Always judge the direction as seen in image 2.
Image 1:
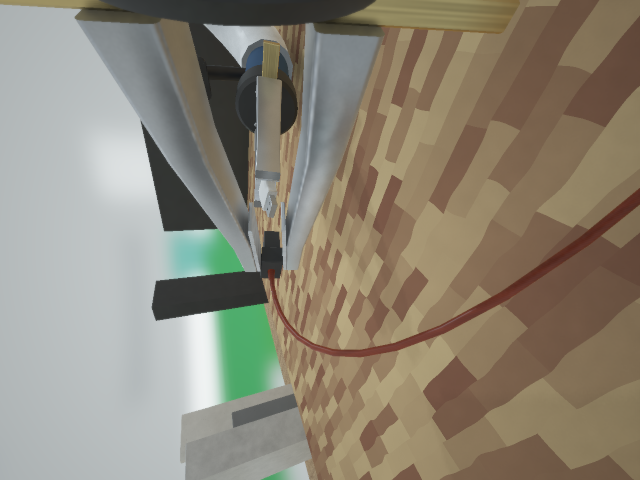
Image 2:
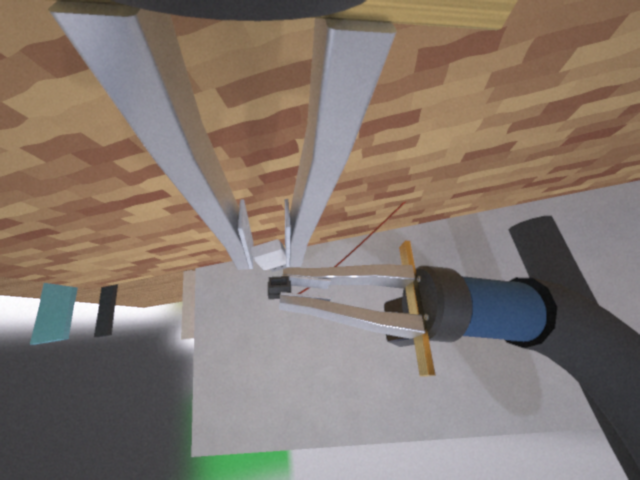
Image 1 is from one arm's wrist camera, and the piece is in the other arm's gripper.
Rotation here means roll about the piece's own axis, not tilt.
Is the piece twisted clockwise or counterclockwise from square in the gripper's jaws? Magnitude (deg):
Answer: Counterclockwise, 11.5°
